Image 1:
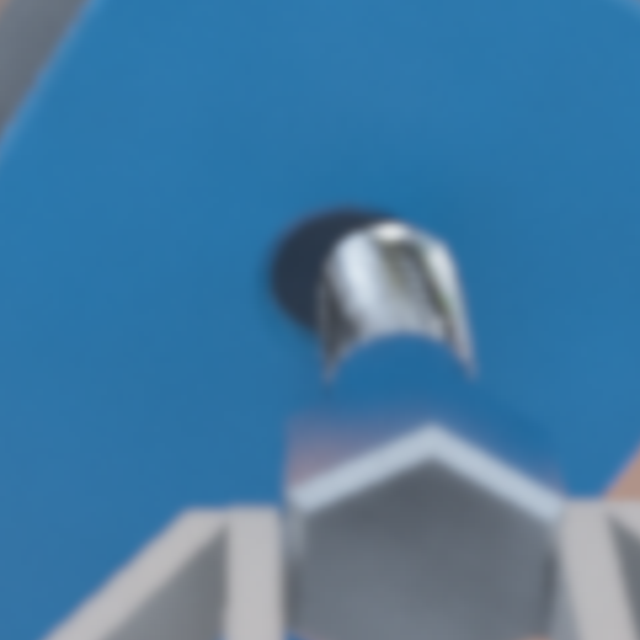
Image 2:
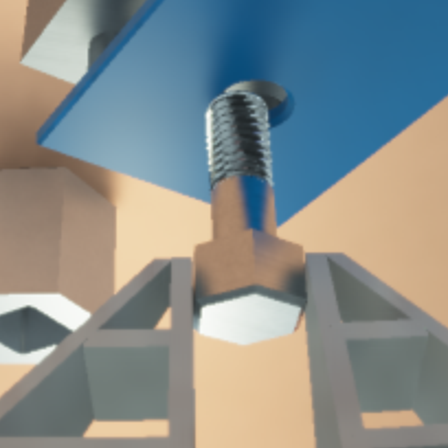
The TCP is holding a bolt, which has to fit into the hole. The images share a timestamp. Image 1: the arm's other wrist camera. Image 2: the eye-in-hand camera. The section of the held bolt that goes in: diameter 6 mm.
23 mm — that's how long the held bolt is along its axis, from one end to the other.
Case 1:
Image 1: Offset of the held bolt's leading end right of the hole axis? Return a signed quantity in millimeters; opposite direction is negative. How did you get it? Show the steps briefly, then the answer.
Tip at [388, 287], hole at [346, 288]
Gap along the axis ≈ 0.2 mm
Pushed straight in, it lands at [388, 286]
Its miss has a component of 41.7 px right
Scale that way ≈ 23.37 px/mm
Offset = 41.7 / 23.37 = 1.8 mm
Answer: 1.8
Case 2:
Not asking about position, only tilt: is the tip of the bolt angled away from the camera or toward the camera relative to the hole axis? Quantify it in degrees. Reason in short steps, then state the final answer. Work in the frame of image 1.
If it were straight, the bolt would be seen about 25° from end-on
It's seen about 25° from end-on
Its rear end leans 25 - 25 = 0°
Answer: 0 degrees
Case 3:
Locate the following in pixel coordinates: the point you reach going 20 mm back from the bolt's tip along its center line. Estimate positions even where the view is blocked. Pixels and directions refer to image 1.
[416, 528]
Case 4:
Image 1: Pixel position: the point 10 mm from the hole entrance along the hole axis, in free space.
[355, 396]
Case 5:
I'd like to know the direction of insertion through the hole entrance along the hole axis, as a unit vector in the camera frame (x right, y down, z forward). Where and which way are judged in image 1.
[0.03, -0.42, 0.91]
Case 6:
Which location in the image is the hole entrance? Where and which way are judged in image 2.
[254, 106]
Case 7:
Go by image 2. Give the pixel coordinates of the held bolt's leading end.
[236, 108]
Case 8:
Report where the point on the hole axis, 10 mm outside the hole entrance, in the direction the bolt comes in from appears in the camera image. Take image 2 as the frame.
[261, 190]
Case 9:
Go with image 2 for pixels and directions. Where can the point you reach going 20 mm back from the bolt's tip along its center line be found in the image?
[247, 288]
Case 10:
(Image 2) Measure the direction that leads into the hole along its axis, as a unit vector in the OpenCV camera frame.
[0.00, -0.81, 0.59]
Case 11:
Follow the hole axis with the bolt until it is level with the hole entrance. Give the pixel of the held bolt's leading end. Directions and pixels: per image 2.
[236, 107]
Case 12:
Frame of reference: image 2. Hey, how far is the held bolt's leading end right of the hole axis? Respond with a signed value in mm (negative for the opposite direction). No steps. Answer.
-1.8
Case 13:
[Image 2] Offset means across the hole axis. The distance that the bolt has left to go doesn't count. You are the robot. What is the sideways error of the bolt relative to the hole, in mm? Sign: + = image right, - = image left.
-1.8 mm
